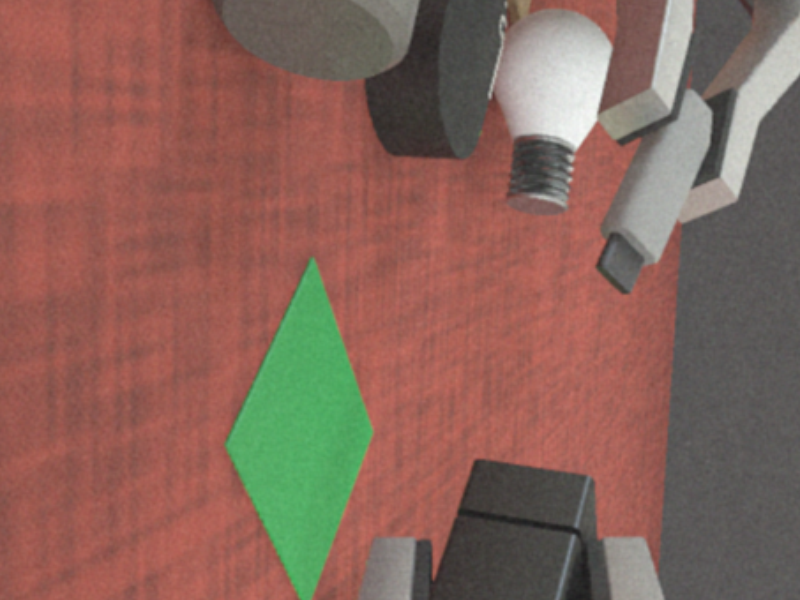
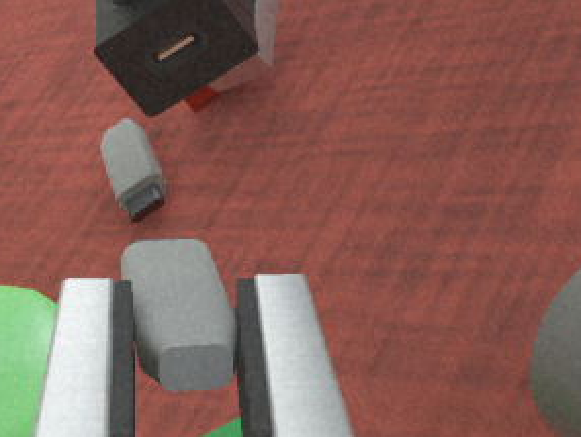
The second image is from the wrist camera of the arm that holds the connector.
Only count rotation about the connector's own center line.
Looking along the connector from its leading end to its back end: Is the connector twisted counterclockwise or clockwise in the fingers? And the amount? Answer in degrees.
clockwise, 1 degree
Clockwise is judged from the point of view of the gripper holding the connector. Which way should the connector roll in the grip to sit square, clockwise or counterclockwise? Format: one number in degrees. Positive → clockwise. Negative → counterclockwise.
1
